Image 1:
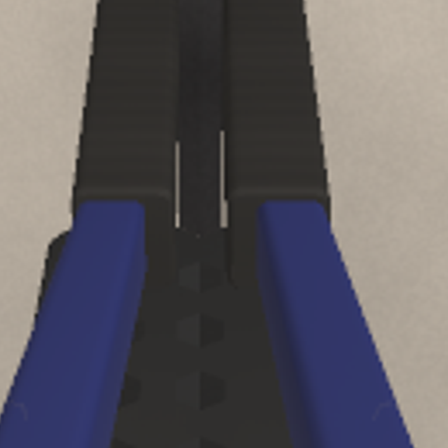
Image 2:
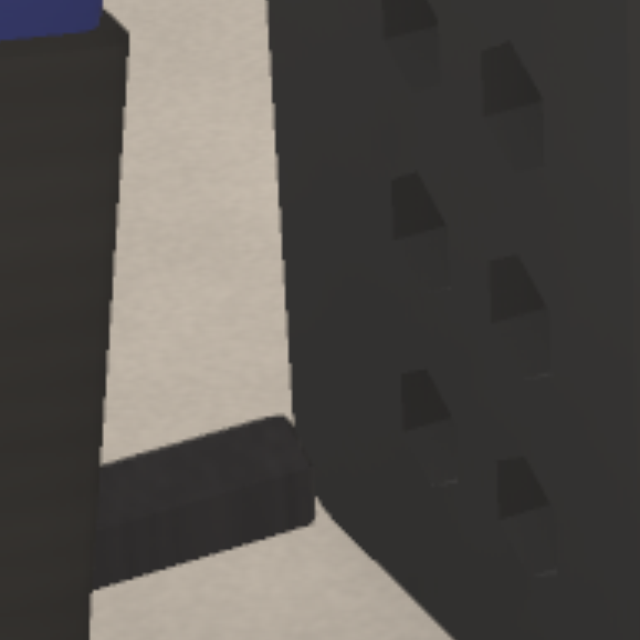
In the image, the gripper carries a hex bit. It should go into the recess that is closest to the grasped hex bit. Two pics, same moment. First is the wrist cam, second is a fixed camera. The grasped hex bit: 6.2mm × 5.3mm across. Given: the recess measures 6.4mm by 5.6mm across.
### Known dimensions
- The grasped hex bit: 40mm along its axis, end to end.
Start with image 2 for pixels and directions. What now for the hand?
It's lined up and straight, so push it straight in.
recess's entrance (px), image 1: (200, 277)
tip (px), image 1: (200, 224)
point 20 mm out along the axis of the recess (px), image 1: (200, 130)
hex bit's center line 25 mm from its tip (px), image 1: (200, 38)
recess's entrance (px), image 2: (429, 427)
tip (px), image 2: (292, 469)
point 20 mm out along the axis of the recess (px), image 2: (46, 544)
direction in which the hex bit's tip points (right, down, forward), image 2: [0.90, -0.25, 0.36]
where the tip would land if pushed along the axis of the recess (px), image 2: (428, 427)
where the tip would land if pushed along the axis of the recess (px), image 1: (200, 277)
